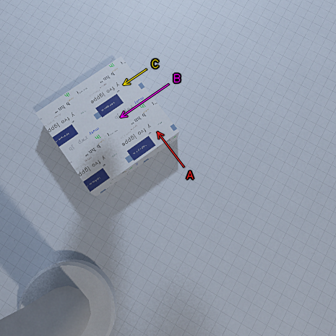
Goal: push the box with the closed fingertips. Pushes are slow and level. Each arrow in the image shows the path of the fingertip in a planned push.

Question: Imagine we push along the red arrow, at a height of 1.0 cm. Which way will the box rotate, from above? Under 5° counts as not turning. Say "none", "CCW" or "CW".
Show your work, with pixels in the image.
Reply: The push goes from (183, 166) to (157, 132).
In the image, it goes mostly up.
The center of mass is at (108, 126).
The push's line passes right of the center of mass.
Pushing up, right of the center of mass, turns it counterclockwise.
Answer: CCW
